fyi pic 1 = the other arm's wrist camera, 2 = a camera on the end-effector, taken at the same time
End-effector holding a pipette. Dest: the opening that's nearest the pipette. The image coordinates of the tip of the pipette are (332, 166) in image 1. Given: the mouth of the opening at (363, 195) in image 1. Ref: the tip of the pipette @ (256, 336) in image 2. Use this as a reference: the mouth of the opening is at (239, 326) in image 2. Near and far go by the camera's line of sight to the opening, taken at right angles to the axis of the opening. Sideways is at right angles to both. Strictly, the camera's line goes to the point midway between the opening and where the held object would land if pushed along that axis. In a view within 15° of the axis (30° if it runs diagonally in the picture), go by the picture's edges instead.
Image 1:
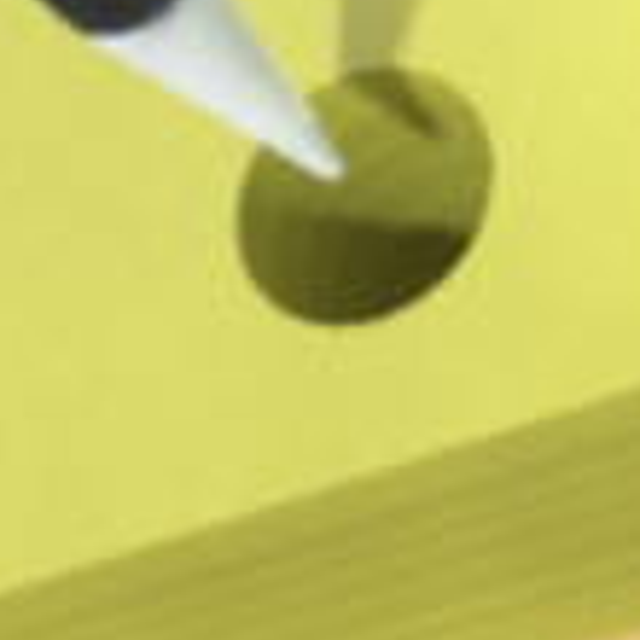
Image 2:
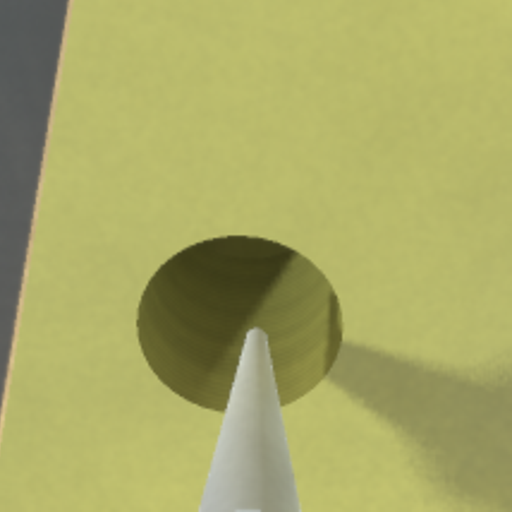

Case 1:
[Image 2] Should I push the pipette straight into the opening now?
Yes. It's lined up and straight, so guide it straight in.
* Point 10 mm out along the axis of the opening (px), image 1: (270, 109)
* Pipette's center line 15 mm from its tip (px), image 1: (184, 29)
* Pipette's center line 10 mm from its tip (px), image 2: (252, 436)
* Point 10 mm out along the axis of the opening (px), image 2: (233, 423)
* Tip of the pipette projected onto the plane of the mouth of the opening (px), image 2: (257, 321)
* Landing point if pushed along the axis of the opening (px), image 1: (347, 181)
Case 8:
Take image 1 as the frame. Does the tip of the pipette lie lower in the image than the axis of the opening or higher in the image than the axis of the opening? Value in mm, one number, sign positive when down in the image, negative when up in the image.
0.0
